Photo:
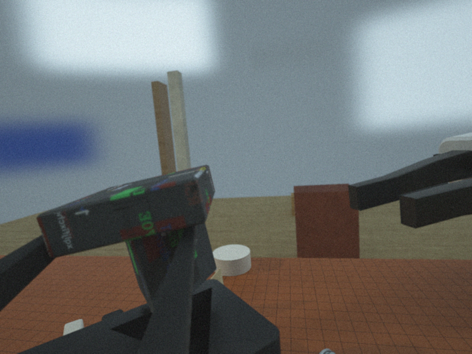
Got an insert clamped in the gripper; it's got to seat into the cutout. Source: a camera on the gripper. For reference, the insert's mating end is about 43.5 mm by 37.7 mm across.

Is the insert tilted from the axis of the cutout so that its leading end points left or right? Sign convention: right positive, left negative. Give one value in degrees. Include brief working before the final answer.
Leading end at (172, 291)
50 mm back along its center line: (145, 194)
If it were straight, that would be at (161, 191)
The difference has a component of 16.3 px left
At about 2.24 px/mm, that's 16.3 / 2.24 = 7.3 mm
Its top leans asin(7.3 / 50) = 8° that way, so its leading end points right
Answer: 8

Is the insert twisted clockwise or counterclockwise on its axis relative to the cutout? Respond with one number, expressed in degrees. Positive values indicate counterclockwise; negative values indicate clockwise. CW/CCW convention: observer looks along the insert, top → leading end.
-32

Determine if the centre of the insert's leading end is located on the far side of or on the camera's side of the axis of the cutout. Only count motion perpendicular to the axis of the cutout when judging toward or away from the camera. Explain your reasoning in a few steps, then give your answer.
Leading end at (172, 291), cutout at (177, 321)
Gap along the axis ≈ 8.8 mm
Pushed straight in, it lands at (174, 307)
Its miss has a component of 14.3 px away from the camera
Scale that way ≈ 1.26 px/mm
Offset = 14.3 / 1.26 = 11.3 mm
Answer: Far side

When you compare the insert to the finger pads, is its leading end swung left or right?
Right

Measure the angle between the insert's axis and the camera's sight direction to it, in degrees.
64 degrees

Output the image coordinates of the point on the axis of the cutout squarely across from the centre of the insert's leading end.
(175, 303)

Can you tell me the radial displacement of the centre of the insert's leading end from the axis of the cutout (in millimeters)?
11.4 mm
